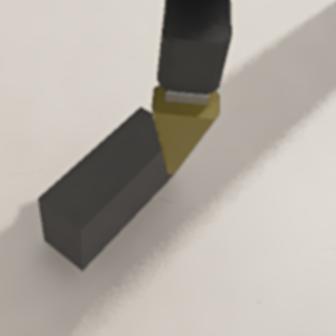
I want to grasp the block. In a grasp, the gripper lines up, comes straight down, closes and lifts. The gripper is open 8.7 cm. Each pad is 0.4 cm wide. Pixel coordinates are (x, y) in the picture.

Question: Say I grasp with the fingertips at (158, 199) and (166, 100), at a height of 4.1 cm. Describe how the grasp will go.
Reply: It slips out as the fingers close.
